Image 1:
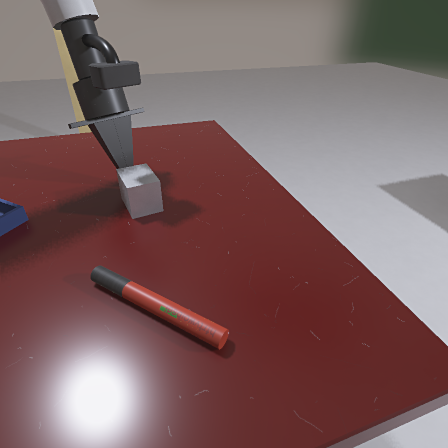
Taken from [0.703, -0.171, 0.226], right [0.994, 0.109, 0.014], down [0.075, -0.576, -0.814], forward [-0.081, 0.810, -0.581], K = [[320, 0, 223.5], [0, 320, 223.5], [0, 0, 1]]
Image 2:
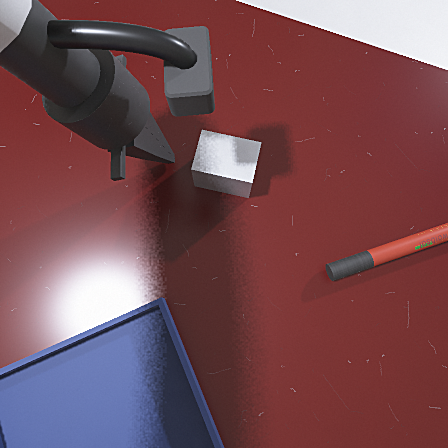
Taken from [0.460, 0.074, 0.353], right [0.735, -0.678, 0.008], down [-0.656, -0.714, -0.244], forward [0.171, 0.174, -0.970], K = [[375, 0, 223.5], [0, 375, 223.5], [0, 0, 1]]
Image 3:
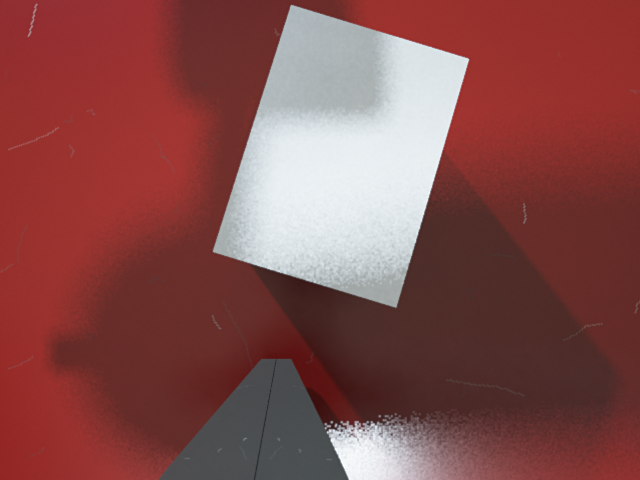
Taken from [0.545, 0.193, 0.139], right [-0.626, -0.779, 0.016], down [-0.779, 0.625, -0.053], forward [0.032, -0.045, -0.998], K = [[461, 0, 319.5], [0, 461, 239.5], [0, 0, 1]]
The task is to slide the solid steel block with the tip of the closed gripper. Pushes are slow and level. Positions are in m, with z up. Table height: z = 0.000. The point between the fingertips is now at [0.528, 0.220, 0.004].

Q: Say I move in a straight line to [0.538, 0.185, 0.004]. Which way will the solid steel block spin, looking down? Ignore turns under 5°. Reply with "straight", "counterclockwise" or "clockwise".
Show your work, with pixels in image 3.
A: The push goes from [276, 367] to [350, 266].
In image 3, it goes mostly up.
The center of mass is at [337, 173]. Projected to the push's height, it's at [334, 185].
The push's line passes right of the center of mass.
Pushing up, right of the center of mass, turns it counterclockwise.
Answer: counterclockwise
